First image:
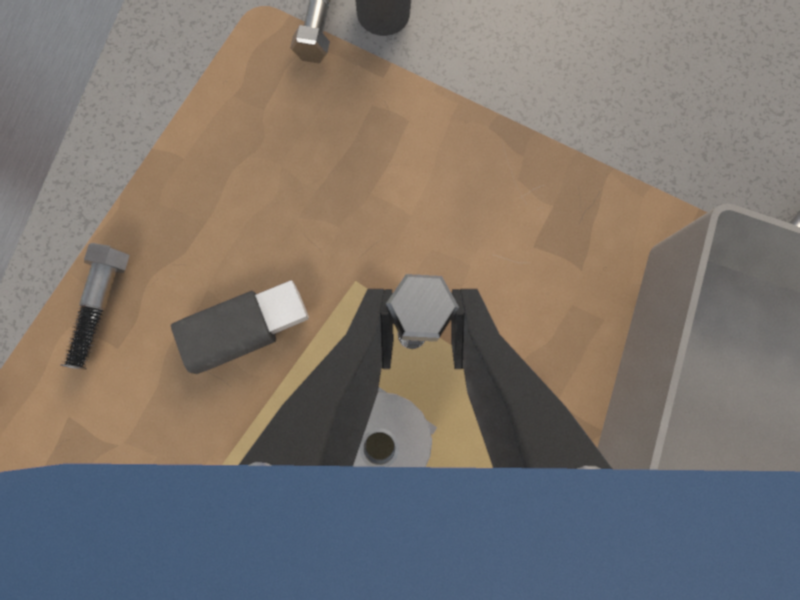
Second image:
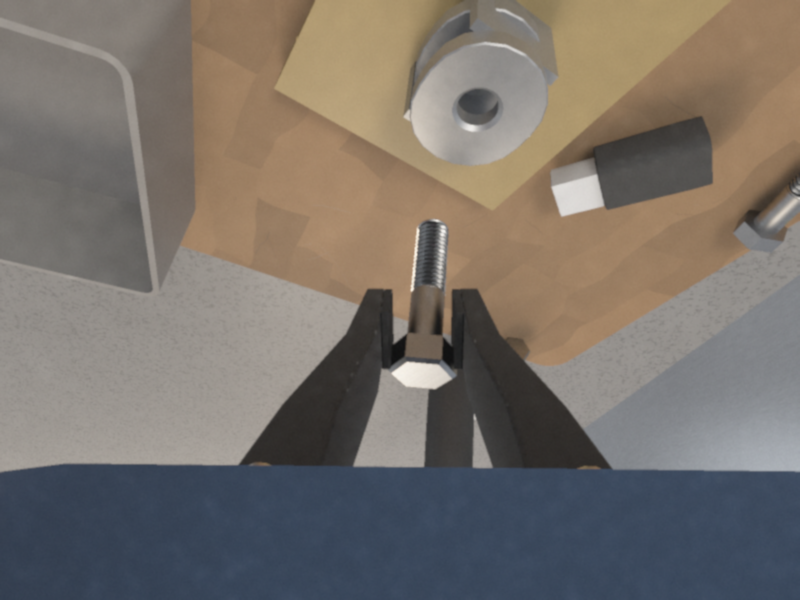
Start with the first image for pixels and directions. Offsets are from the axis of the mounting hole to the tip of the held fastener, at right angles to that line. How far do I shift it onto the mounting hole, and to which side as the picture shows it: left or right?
10.9 mm to the left
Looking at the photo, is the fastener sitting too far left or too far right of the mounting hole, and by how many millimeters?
Too far right, 10.9 mm
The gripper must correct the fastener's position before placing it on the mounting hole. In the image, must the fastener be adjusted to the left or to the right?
To the left
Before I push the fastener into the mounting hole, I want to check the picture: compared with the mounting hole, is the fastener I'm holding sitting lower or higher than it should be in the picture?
higher
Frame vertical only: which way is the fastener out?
Toward the top
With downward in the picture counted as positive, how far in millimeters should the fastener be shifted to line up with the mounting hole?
+37.7 mm
